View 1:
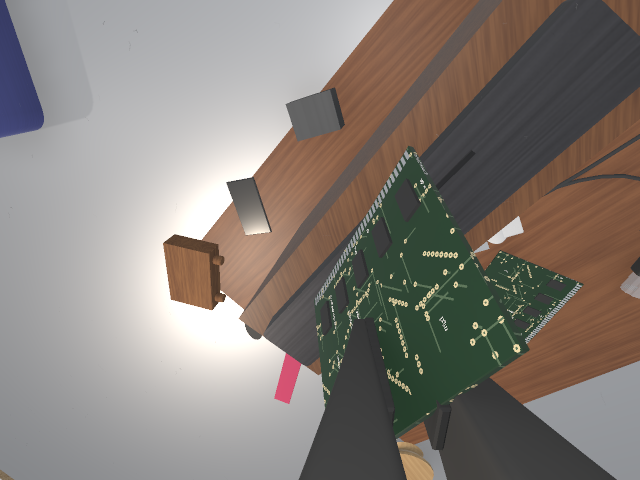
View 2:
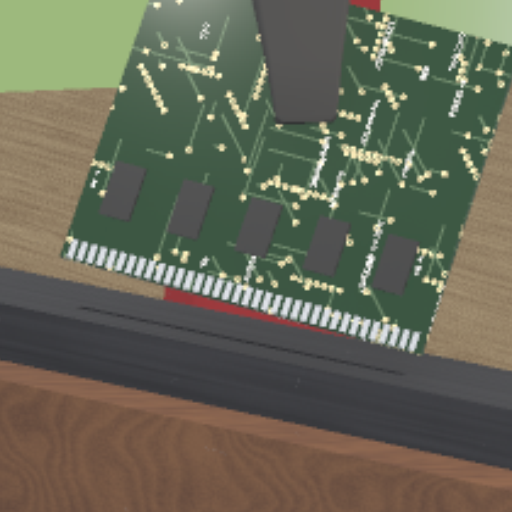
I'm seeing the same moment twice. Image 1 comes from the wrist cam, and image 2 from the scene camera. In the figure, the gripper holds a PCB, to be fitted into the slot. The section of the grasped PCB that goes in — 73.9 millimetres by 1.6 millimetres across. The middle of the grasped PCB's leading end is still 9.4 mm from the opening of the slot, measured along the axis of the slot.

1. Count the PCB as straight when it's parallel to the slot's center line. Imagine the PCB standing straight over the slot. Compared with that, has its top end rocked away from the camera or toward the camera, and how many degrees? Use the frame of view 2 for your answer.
Away from the camera, 20 degrees.
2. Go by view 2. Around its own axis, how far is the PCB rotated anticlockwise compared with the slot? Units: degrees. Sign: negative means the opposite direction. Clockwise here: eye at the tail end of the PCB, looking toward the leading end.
12
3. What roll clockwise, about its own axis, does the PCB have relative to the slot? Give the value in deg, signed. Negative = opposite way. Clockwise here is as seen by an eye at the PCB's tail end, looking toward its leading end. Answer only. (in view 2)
-12
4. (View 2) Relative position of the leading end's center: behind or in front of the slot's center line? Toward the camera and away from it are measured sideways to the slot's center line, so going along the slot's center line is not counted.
In front
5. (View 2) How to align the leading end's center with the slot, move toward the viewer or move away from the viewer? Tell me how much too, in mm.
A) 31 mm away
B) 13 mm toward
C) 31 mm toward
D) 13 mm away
D
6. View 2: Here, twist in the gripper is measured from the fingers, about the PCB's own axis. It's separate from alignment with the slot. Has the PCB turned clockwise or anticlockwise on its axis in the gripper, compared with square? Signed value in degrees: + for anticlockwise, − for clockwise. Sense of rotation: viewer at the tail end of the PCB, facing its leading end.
-22
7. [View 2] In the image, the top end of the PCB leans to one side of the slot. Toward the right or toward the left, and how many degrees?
Toward the right, 14°
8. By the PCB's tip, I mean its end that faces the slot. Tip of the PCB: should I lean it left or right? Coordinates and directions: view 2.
Right.
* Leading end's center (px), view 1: (354, 237)
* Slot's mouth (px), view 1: (392, 231)
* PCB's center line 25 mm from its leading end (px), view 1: (368, 295)
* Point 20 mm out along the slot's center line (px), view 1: (389, 259)
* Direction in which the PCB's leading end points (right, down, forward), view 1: [-0.09, -0.69, 0.72]
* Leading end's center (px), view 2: (239, 306)
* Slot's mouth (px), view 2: (238, 340)
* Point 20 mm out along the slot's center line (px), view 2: (245, 239)
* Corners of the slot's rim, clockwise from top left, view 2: (81, 308), (87, 307), (400, 372), (394, 373)
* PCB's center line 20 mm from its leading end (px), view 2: (272, 208)
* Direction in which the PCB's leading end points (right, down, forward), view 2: [-0.28, 0.94, -0.18]
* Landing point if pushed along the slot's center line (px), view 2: (236, 354)
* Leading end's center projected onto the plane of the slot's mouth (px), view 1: (358, 225)
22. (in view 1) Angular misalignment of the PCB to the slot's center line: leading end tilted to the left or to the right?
Left
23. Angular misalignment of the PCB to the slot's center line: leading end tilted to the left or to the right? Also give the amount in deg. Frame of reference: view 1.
21 degrees left
